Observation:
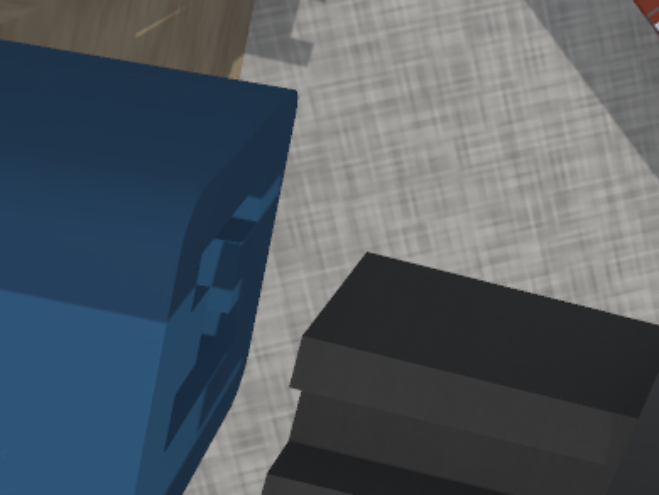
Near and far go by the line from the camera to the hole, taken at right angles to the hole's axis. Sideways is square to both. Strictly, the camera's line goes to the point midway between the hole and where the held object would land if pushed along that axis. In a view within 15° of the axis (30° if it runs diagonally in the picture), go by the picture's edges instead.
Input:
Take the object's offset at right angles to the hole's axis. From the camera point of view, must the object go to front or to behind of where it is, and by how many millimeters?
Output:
To front, 3.0 mm
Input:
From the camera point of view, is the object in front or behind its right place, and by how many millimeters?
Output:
Behind, 3.0 mm
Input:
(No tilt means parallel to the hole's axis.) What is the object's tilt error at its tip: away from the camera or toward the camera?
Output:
The tip is off by 4° away from the camera.
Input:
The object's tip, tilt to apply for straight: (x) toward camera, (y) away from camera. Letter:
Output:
x
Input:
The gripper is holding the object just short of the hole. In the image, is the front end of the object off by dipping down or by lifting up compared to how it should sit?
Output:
up
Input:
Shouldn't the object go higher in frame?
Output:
Yes
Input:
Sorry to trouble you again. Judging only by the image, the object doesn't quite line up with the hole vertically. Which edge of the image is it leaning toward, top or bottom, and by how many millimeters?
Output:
Bottom, 5.5 mm
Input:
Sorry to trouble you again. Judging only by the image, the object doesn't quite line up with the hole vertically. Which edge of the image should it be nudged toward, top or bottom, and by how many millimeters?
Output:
Top, 5.5 mm
